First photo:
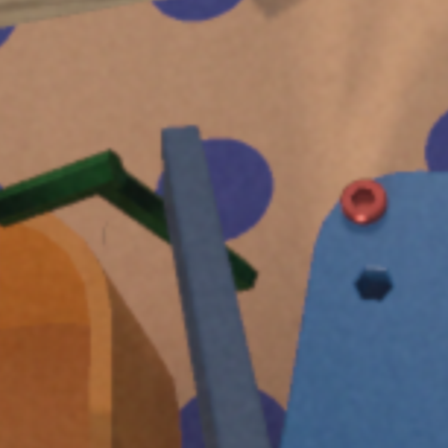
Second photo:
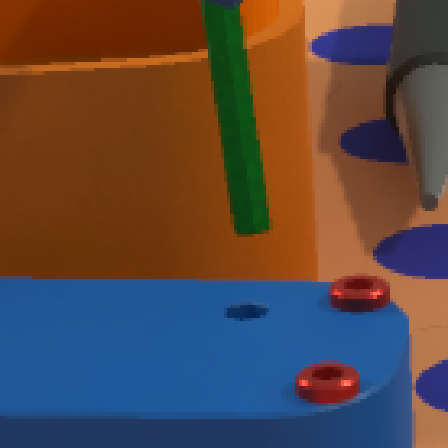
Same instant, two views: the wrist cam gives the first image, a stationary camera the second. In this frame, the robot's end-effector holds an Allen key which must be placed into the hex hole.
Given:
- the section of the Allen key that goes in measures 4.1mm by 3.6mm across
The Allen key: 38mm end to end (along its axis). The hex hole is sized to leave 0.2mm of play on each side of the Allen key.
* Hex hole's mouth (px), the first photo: [373, 283]
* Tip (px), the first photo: [244, 278]
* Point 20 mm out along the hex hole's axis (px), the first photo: [354, 209]
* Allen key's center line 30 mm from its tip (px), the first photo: [126, 193]
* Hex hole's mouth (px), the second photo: [246, 310]
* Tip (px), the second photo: [253, 232]
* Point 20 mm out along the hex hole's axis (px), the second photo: [233, 111]
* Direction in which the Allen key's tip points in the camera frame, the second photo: [0.12, 0.98, 0.17]
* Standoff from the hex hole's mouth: 2.0 mm
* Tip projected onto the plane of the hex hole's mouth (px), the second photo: [254, 251]
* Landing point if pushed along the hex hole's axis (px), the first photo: [247, 284]
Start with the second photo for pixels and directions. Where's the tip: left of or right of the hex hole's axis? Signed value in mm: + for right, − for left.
1.1
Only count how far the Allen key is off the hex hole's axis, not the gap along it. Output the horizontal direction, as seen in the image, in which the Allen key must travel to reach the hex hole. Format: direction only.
left
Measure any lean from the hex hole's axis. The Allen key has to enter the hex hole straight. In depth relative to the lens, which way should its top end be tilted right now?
Toward the lens
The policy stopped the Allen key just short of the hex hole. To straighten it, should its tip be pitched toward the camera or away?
Its tip should be pitched away from the camera.
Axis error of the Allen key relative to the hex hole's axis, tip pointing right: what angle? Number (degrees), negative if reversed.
5
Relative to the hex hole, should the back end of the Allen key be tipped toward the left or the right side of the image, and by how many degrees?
Toward the right side, 5 degrees
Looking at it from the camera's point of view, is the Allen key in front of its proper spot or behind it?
behind
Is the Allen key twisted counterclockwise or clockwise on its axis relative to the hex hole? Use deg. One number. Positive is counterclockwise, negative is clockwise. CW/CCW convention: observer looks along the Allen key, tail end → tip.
18
